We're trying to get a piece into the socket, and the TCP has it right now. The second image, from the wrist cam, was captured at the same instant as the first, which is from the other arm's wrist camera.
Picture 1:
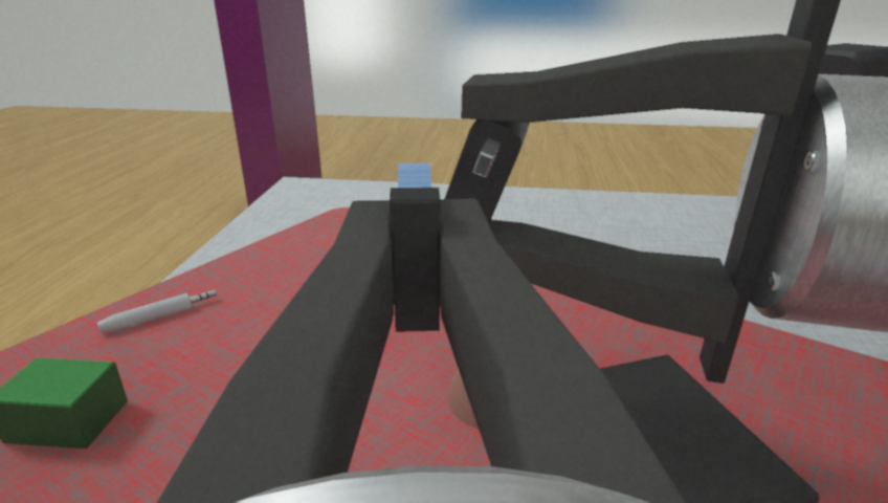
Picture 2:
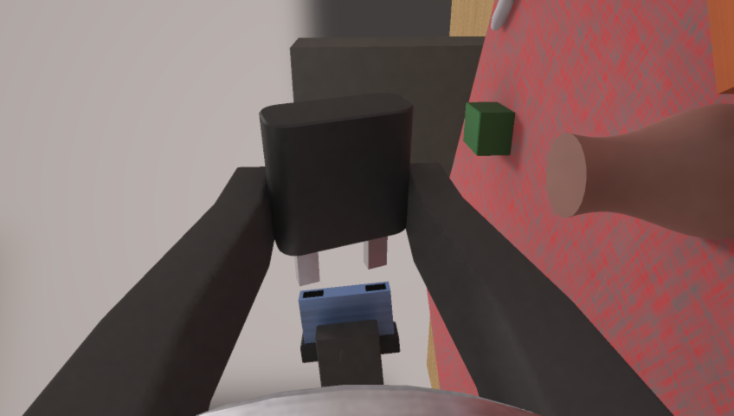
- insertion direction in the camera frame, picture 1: [0.05, 0.51, -0.86]
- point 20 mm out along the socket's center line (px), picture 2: [338, 237]

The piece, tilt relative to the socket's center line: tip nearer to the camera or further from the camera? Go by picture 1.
nearer
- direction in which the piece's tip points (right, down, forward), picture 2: [-0.01, 0.86, 0.52]
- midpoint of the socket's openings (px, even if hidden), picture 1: [415, 221]

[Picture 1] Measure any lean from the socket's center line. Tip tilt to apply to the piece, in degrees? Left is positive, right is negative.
-15°

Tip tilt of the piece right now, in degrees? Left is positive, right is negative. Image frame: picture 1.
+15°

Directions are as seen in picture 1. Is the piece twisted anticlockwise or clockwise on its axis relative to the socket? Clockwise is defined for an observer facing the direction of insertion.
anticlockwise

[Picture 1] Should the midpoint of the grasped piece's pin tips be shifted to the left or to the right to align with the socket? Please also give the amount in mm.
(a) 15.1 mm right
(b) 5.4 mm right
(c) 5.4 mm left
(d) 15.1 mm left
d

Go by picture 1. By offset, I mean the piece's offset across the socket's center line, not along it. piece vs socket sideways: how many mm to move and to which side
15.1 mm, left
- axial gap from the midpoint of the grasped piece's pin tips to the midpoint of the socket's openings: 13.4 mm
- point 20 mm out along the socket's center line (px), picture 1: [414, 188]
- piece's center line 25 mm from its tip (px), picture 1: [482, 172]
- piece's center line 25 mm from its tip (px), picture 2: [340, 203]
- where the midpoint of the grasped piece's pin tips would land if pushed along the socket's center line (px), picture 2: [346, 311]
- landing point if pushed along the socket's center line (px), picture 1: [473, 222]

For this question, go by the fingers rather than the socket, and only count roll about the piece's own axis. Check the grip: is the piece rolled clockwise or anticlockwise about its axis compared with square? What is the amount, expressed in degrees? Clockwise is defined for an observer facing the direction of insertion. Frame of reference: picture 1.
18 deg anticlockwise

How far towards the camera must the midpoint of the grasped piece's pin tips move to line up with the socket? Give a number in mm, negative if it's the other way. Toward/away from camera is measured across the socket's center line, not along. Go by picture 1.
+2.4

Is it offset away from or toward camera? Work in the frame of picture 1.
Away
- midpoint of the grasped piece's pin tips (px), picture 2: [342, 272]
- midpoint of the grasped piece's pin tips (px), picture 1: [469, 200]
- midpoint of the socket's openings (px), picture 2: [344, 290]

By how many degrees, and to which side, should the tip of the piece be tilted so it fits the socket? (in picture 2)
4° to the right

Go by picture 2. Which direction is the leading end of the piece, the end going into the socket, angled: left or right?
left
